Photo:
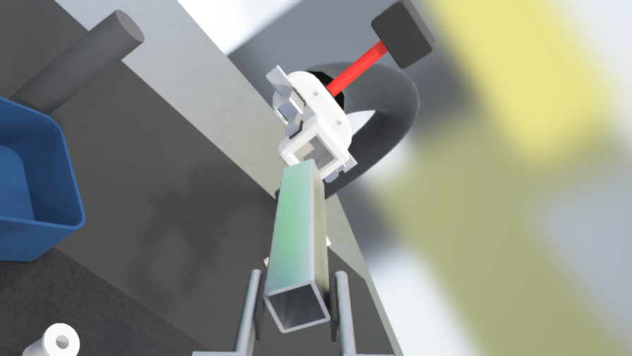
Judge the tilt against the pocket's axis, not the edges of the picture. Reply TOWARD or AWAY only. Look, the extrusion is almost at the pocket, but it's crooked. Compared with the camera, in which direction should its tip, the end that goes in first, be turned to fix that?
AWAY
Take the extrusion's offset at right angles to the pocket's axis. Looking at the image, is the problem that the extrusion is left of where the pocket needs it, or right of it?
It's left of it.
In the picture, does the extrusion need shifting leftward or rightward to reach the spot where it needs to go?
It needs shifting rightward.
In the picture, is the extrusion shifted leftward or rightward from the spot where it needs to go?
It's shifted leftward.
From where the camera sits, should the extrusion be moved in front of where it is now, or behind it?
in front
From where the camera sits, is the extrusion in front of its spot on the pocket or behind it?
behind
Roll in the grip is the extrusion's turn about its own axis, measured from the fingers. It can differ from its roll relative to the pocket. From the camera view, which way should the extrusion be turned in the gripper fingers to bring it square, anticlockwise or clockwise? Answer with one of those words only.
clockwise
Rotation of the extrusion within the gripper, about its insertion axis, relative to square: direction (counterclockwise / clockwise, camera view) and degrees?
counterclockwise, 22°
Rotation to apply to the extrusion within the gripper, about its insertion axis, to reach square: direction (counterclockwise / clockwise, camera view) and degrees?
clockwise, 22°
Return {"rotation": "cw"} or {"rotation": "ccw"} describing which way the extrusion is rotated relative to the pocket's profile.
{"rotation": "cw"}
